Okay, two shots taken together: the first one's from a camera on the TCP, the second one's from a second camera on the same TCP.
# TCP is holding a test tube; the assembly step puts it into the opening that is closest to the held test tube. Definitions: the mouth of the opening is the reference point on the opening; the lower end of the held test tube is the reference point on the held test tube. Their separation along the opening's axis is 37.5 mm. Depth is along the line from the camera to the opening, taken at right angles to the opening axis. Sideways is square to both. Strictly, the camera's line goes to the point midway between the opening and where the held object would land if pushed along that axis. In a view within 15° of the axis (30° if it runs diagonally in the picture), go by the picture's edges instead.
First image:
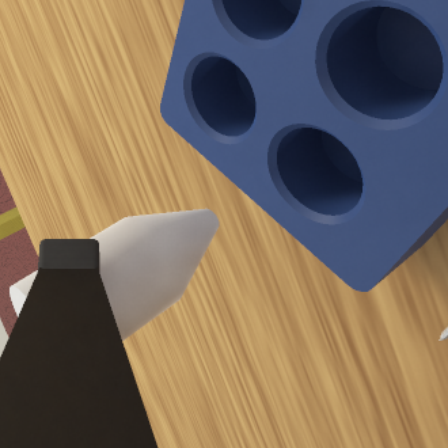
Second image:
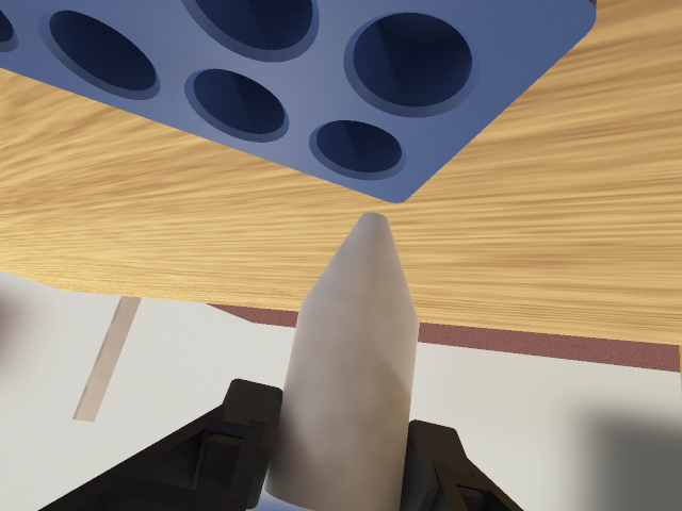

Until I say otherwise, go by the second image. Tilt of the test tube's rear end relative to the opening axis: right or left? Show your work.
Tip at (374, 218)
50 mm back along its center line: (336, 461)
If it were straight, that would be at (323, 458)
The difference has a component of 13.4 px right
At about 5.41 px/mm, that's 13.4 / 5.41 = 2.5 mm
Its rear end leans asin(2.5 / 50) = 3° that way, so its tip points left
Final answer: Right
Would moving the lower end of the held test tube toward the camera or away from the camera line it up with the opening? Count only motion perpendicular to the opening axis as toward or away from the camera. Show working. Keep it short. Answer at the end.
The second image: tip at (374, 218), opening at (409, 72)
The first image: tip at (210, 218), opening at (312, 174)
Let g be the gap along the axis, d the offset away from the second image's camera, and s the offset to the right in the second image
s ≈ -1.0 mm
In the second image it looks 30.4 mm out along the axis: 0.72 g + 0.69 d = 30.4
In the first image it looks -4.6 mm across the axis (down is positive): -0.81 d + 0.59 s = -4.6
Solving: g = 37.5 mm, d = 5.0 mm
Final answer: Toward
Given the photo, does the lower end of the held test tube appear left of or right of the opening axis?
Left
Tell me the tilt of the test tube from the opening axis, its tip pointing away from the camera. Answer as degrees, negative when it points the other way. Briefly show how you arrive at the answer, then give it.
If it were straight, the test tube would be seen about 65° from end-on
It's seen about 65° from end-on
Its rear end leans 65 - 65 = 0°
Final answer: 0
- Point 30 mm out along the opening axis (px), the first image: (243, 218)
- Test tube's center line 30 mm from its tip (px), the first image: (125, 275)
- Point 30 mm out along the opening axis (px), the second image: (387, 179)
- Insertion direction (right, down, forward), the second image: [0.21, -0.92, 0.32]
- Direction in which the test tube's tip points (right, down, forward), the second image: [0.16, -0.93, 0.32]
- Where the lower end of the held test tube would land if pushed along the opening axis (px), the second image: (402, 86)
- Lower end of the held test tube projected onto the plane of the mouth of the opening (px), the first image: (298, 165)
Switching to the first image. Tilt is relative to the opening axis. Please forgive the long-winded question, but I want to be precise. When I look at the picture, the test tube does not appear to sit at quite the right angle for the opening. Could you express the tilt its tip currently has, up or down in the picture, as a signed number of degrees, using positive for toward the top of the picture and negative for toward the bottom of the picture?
+2°
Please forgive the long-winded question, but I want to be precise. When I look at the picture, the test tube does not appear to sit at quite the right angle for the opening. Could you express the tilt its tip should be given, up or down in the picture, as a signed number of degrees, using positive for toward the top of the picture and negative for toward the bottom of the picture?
-2°
